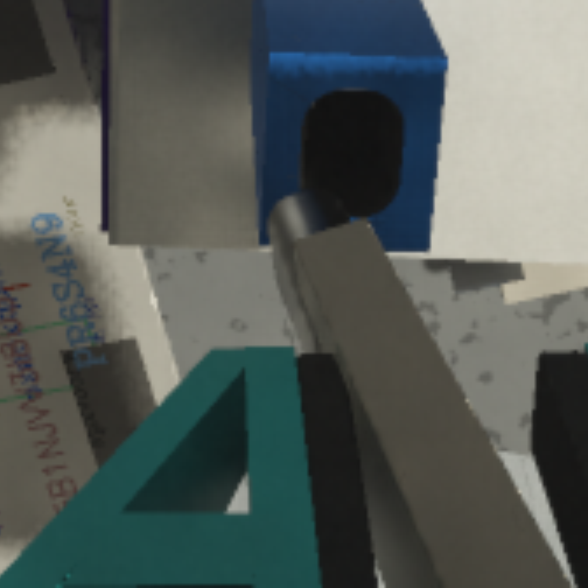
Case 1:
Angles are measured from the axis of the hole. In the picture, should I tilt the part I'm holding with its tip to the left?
No

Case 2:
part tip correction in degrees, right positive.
13.6

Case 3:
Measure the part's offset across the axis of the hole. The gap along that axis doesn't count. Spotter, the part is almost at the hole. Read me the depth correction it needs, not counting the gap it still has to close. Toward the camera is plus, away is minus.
+3 mm

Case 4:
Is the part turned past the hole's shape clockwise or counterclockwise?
counterclockwise

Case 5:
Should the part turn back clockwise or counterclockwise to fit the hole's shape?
clockwise

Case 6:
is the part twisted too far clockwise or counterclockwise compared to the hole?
counterclockwise

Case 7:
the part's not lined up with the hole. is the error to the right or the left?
to the left

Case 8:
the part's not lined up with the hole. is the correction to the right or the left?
to the right

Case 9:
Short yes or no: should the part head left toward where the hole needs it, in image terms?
No

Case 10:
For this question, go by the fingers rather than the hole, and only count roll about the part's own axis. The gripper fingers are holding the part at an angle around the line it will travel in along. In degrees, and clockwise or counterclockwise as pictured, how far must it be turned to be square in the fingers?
7.3 degrees, clockwise

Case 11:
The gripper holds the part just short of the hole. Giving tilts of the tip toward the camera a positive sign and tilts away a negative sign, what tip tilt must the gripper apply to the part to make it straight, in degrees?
-3.3°

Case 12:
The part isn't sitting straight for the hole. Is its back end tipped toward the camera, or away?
Away
